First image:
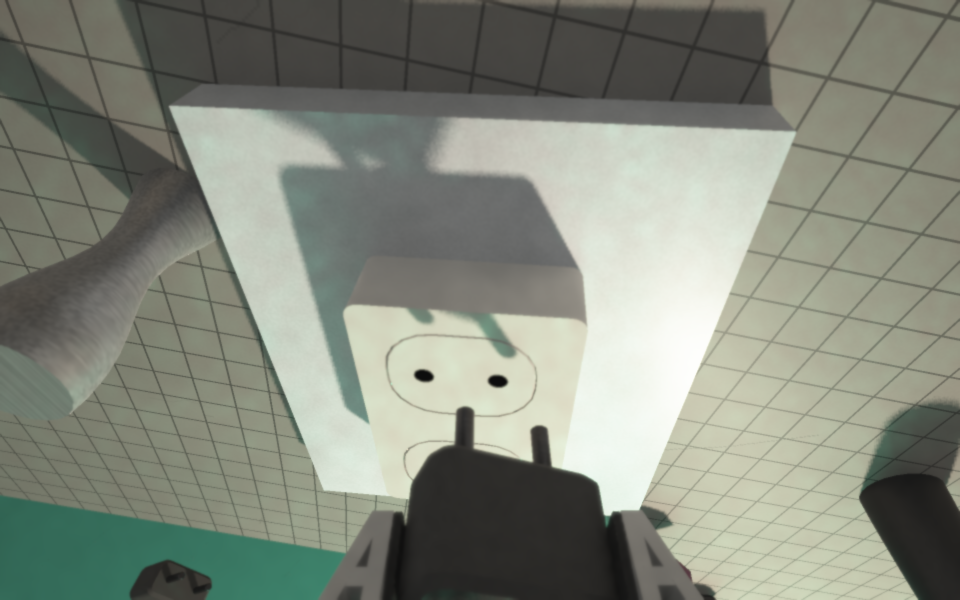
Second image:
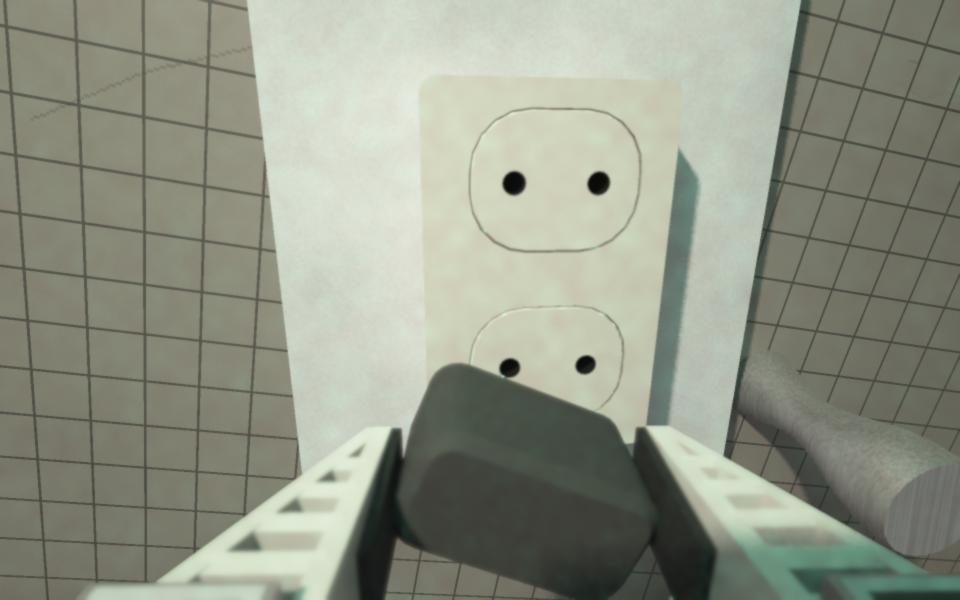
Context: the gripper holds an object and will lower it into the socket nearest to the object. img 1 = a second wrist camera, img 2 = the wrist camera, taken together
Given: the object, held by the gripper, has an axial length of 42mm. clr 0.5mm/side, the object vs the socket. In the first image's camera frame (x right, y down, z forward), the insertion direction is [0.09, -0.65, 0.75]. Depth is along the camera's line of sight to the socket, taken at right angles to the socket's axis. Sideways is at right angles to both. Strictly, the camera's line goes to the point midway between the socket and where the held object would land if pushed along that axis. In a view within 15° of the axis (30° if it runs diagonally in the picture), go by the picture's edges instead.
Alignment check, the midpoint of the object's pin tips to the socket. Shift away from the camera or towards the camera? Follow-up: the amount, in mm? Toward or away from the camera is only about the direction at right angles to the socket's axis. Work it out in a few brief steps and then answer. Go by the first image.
The first image: leading end at (502, 419), socket at (460, 378)
The second image: leading end at (508, 393), socket at (548, 366)
Let g be the gap along the axis, d the offset away from the first image's camera, and s the offset to the right in the first image
s ≈ 11.5 mm
In the first image it looks 7.9 mm out along the axis: 0.77 g + 0.64 d - 0.04 s = 7.9
In the second image it looks 1.1 mm out along the axis: 0.47 g - 0.74 d - 0.48 s = 1.1
Solving: g = 12.0 mm, d = -1.3 mm
Final answer: away, 1.3 mm

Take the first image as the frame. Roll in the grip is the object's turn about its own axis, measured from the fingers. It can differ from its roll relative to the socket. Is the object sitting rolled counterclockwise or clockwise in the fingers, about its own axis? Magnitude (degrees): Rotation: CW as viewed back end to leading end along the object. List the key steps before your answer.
Across its leading end, its midline runs from (456, 408) to (546, 430)
Square in the fingers, that would run from (453, 419) to (551, 419)
So it's rolled about 22° clockwise
Final answer: clockwise, 22 degrees

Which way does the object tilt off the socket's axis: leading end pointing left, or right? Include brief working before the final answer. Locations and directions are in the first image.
Leading end at (502, 419)
30 mm back along its center line: (507, 550)
If it were straight, that would be at (492, 549)
The difference has a component of 14.7 px right
At about 5.22 px/mm, that's 14.7 / 5.22 = 2.8 mm
Its back end leans asin(2.8 / 30) = 5° that way, so its leading end points left
Final answer: left

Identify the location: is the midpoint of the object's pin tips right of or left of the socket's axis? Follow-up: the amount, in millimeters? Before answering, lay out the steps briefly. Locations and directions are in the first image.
Leading end at (502, 419), socket at (460, 378)
Gap along the axis ≈ 11.9 mm
Pushed straight in, it lands at (506, 380)
Its miss has a component of 45.3 px right
Scale that way ≈ 3.93 px/mm
Offset = 45.3 / 3.93 = 11.5 mm
Final answer: right, 11.5 mm

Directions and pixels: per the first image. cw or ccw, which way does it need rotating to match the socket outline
ccw
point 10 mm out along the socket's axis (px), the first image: (455, 410)
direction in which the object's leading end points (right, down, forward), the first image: [-0.01, -0.65, 0.76]
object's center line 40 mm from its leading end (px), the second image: (526, 523)
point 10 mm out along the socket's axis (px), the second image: (558, 385)
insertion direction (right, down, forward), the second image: [-0.12, -0.30, 0.95]
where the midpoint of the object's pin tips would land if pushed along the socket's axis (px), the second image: (501, 370)
